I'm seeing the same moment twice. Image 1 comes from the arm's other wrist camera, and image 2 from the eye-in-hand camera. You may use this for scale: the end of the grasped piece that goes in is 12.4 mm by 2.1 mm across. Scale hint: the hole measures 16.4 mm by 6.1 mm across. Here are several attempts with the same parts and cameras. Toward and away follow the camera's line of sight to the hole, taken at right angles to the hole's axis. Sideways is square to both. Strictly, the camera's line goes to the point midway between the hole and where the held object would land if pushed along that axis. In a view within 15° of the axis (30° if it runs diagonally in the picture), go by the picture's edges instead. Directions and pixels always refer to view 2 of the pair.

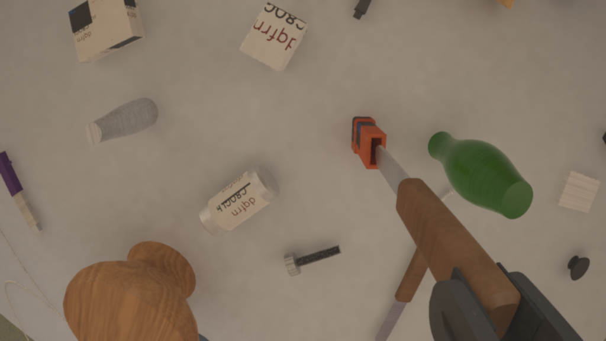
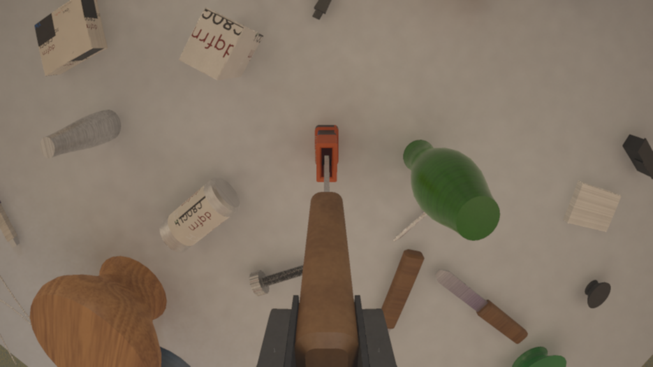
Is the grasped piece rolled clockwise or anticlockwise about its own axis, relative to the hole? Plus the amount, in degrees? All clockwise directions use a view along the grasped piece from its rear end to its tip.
0.0 deg
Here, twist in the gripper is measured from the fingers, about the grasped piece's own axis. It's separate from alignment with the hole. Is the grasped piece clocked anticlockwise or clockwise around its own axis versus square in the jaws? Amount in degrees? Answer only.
0.0 deg
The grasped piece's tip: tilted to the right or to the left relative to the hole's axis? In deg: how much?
0.0 deg
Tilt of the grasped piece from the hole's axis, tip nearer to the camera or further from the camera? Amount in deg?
0.0 deg
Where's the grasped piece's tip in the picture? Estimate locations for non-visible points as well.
(326, 163)
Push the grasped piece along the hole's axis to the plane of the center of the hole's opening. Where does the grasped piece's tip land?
(326, 163)

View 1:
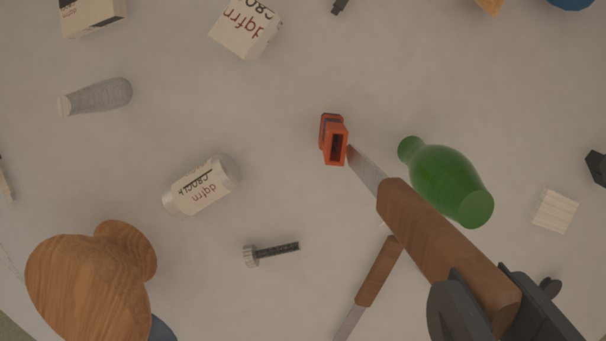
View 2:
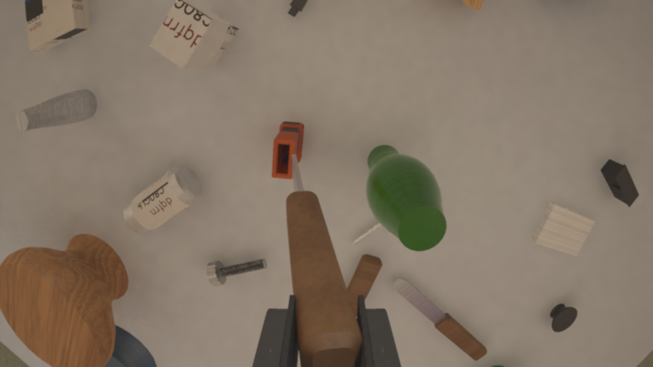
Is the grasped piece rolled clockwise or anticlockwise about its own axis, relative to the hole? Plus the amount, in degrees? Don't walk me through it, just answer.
anticlockwise, 5.5 deg
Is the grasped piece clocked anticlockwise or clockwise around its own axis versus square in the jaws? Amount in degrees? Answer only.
0.0 deg
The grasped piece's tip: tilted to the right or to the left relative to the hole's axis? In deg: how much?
left, 7.5 deg
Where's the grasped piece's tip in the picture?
(293, 161)
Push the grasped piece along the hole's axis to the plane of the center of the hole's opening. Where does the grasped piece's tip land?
(293, 161)

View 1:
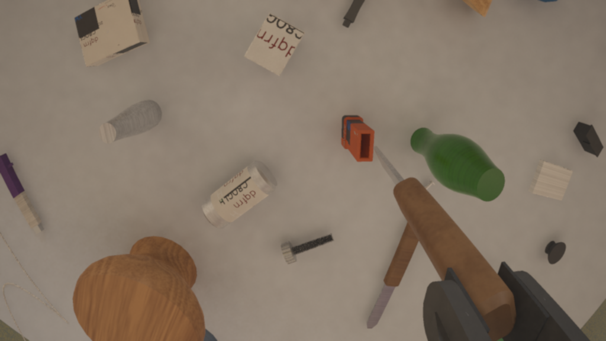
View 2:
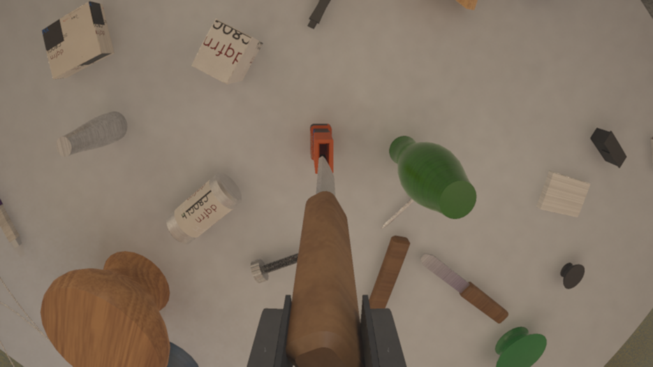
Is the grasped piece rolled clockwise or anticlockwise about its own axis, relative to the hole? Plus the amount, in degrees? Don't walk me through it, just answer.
anticlockwise, 29.0 deg
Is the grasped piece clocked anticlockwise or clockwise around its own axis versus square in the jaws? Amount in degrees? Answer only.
anticlockwise, 29.0 deg
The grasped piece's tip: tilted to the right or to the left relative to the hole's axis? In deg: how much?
right, 3.6 deg
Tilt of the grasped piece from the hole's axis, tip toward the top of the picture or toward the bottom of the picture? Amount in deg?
0.0 deg
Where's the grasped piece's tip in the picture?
(326, 163)
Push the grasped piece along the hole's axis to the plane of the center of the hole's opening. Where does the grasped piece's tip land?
(323, 151)
